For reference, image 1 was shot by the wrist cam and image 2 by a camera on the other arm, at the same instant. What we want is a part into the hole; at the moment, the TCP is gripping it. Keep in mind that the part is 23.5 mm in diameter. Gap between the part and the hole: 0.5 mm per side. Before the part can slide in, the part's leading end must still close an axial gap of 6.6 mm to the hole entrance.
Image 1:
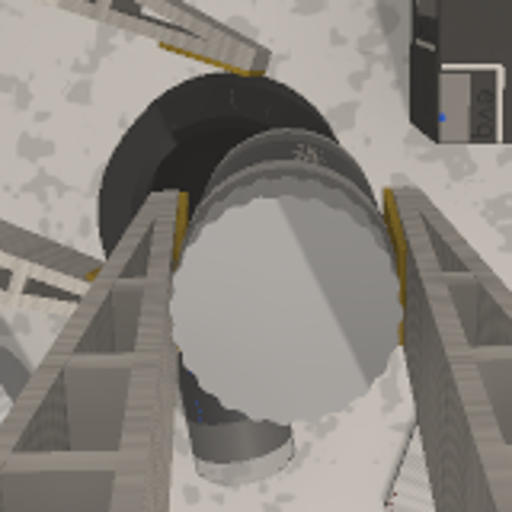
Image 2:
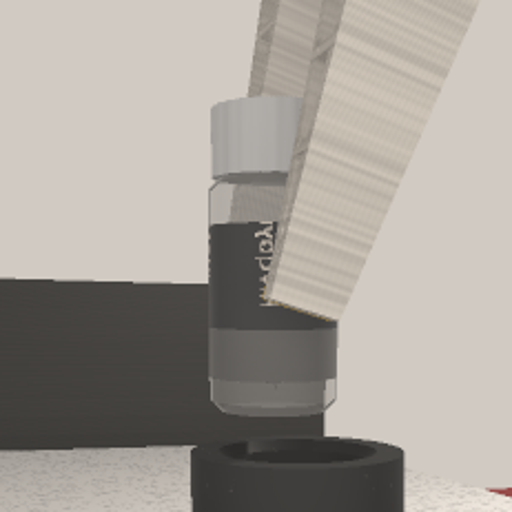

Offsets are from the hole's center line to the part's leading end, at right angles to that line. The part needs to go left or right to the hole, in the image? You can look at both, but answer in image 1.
Left

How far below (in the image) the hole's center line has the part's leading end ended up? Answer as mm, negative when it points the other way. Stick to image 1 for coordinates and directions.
-2

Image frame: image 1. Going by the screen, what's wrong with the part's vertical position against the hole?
It's high

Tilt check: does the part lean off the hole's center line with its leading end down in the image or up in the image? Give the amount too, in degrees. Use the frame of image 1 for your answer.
0.6 degrees down

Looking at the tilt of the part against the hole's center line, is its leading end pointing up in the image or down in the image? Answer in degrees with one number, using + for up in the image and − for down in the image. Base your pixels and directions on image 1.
-0.6

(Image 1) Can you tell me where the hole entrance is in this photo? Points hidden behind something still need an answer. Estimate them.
(228, 214)

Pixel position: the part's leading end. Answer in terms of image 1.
(289, 211)

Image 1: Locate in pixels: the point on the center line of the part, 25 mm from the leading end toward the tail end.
(287, 248)

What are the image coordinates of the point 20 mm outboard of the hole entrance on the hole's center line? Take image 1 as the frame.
(225, 243)

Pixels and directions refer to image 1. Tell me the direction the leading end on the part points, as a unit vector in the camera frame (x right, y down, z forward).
[0.06, -0.06, 1.00]

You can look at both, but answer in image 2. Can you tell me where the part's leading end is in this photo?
(273, 409)

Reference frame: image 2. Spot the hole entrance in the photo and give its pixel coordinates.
(297, 450)

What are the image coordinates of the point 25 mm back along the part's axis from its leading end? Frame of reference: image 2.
(273, 273)

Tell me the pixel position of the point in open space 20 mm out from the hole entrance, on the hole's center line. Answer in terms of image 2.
(297, 337)

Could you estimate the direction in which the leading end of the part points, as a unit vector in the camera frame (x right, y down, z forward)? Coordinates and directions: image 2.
[0.00, 0.99, 0.14]

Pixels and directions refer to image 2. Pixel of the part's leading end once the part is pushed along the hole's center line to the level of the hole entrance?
(273, 443)

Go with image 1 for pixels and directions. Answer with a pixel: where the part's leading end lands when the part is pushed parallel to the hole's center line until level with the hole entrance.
(287, 202)
